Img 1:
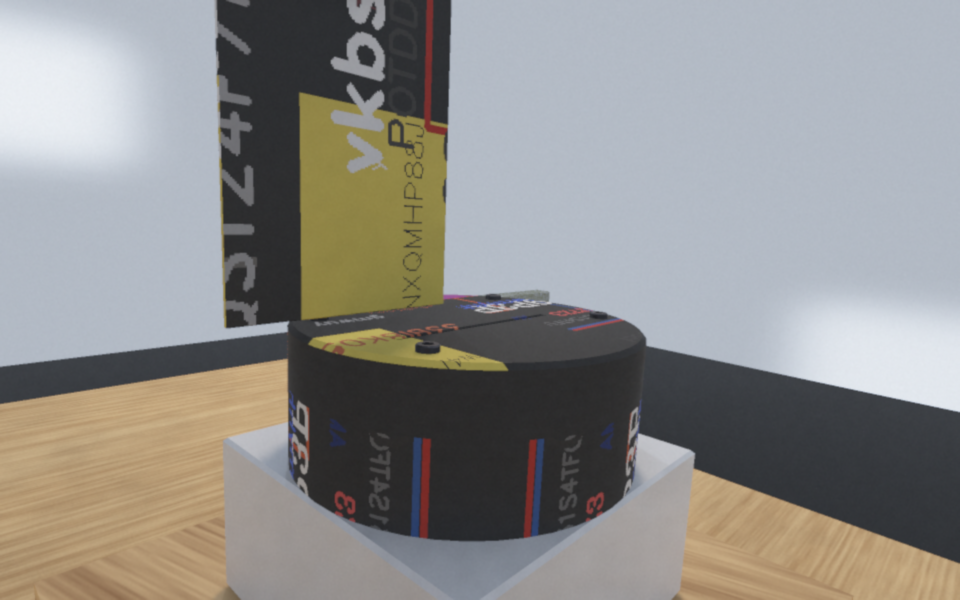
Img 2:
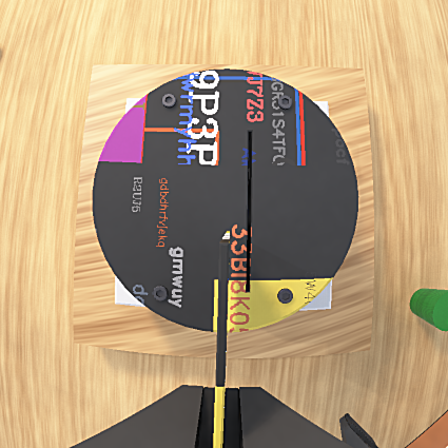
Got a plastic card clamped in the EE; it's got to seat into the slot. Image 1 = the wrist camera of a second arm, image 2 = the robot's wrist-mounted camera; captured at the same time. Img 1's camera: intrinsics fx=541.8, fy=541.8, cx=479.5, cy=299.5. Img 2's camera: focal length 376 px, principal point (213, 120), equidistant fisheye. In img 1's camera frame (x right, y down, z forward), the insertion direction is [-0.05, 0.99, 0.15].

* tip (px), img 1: (351, 314)
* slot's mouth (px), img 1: (479, 325)
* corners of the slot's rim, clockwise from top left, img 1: (397, 337), (538, 314), (542, 315), (400, 338)
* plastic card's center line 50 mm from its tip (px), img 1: (352, 73)
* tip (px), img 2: (226, 314)
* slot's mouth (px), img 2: (249, 210)
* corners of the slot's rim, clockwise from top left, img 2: (248, 134), (251, 134), (249, 288), (245, 288)
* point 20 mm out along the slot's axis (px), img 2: (253, 207)
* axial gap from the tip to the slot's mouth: 5.2 mm
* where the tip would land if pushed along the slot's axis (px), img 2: (226, 310)
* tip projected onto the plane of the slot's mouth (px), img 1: (351, 337)
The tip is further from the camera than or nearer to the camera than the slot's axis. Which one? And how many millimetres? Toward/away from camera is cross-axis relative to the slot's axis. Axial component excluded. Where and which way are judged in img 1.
nearer, 17.2 mm
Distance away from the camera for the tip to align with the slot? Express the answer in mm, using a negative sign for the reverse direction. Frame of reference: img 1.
17.2
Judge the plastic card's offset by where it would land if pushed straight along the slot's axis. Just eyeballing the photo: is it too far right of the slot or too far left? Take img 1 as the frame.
It's too far left.
